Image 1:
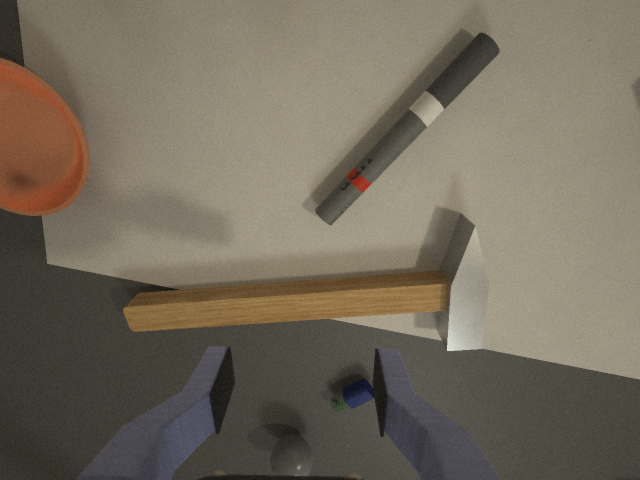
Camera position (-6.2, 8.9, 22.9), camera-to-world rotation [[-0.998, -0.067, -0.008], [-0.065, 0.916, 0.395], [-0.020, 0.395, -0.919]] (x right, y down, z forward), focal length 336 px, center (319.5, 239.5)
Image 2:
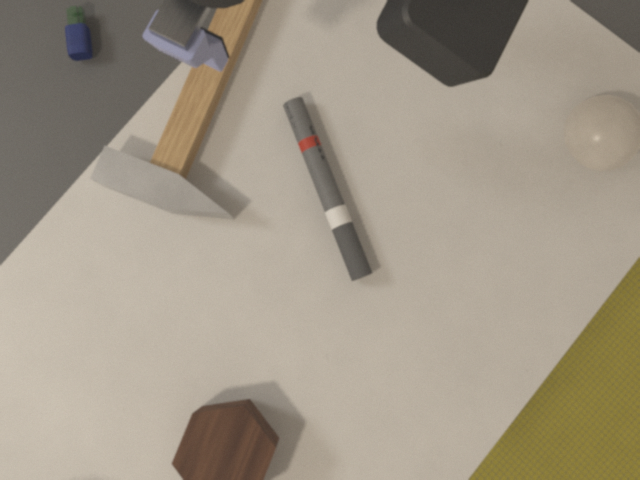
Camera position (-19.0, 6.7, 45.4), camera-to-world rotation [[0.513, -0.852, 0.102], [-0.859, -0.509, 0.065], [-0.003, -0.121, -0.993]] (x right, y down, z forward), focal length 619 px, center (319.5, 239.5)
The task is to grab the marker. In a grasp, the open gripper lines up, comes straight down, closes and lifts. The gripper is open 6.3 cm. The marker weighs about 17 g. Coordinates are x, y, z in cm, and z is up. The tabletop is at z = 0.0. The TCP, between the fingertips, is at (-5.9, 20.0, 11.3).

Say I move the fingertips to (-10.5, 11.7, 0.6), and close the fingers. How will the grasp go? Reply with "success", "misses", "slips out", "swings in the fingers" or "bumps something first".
success

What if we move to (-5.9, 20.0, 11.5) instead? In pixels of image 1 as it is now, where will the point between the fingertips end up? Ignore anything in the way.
(302, 369)

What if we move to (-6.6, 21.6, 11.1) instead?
(315, 388)

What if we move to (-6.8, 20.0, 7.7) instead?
(322, 318)

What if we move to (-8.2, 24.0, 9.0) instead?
(343, 392)
